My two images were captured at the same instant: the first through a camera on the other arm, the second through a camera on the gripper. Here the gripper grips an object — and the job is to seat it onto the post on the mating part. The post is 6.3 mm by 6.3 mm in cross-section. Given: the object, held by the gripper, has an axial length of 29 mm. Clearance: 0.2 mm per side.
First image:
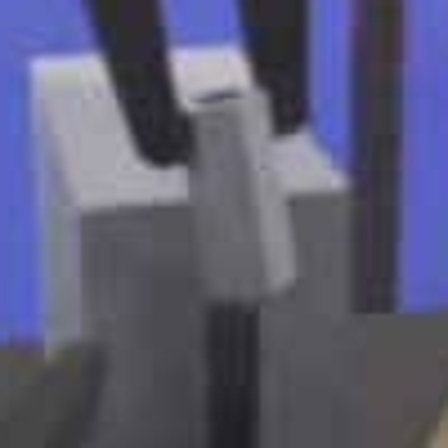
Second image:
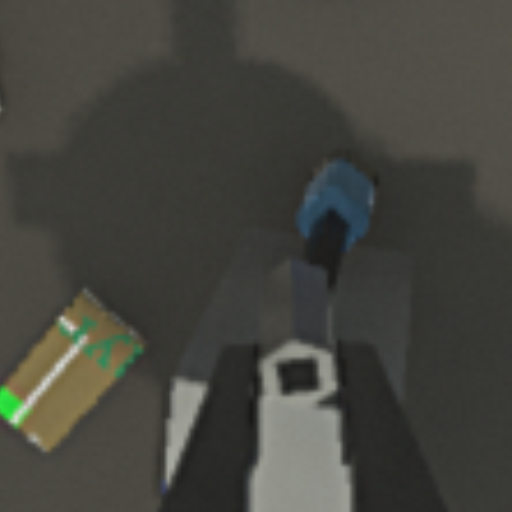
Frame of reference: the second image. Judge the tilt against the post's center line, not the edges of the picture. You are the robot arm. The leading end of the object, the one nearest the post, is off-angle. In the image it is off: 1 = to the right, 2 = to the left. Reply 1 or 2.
2

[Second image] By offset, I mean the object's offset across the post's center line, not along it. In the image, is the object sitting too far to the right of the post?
No

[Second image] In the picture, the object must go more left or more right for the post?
More right

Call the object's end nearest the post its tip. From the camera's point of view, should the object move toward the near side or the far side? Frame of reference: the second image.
Toward the far side.

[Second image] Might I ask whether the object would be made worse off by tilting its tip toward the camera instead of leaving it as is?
Yes
